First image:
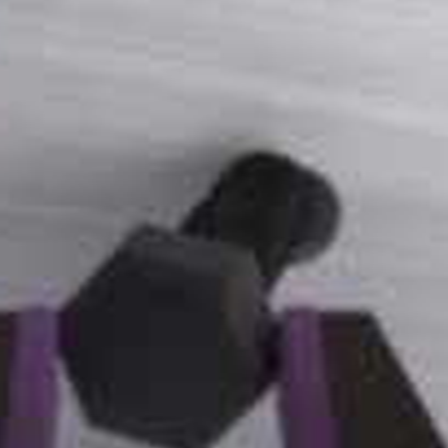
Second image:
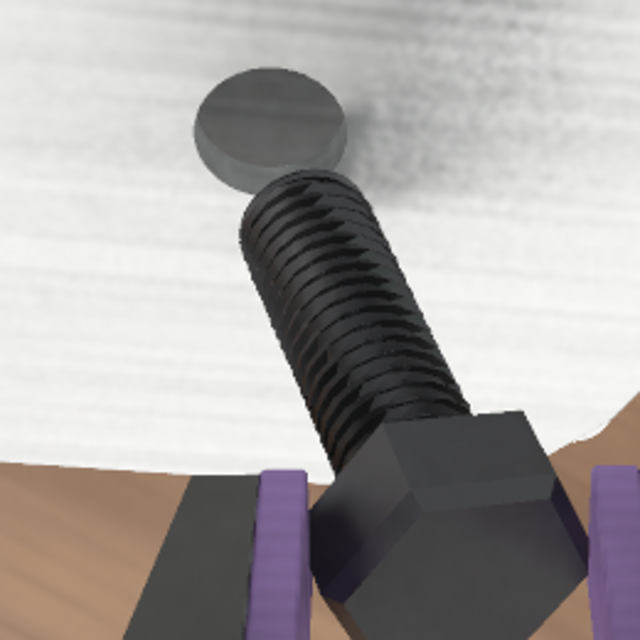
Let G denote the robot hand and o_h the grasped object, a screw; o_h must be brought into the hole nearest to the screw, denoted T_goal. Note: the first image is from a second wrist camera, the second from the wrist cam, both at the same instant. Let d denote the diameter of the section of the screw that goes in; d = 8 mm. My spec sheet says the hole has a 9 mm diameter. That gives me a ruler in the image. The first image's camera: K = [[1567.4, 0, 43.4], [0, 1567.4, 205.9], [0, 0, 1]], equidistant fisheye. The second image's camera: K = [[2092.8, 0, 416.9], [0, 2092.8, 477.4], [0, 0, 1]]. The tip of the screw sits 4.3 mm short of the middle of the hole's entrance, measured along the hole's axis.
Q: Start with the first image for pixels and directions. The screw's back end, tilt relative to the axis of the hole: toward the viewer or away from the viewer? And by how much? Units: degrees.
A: toward, 2.5°

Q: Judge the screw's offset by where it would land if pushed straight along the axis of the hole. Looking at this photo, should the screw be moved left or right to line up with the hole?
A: It should be moved right.

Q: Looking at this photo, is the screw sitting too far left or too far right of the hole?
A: It's sitting too far left.

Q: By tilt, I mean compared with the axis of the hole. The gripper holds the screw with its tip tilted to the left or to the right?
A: The tip is tilted to the right.

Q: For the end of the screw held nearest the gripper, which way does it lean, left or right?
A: left

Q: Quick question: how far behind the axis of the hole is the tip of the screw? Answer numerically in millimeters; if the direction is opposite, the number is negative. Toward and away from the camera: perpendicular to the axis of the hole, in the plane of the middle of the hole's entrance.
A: -3.4
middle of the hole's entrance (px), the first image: [286, 215]
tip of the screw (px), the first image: [268, 196]
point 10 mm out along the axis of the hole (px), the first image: [291, 265]
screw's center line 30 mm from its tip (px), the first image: [155, 359]
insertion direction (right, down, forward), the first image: [0.11, -0.36, 0.93]
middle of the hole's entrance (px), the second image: [270, 133]
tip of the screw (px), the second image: [302, 222]
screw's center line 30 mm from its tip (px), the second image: [466, 584]
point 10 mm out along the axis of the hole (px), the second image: [271, 236]
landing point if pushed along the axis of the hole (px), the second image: [301, 179]
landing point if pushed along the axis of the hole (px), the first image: [267, 176]
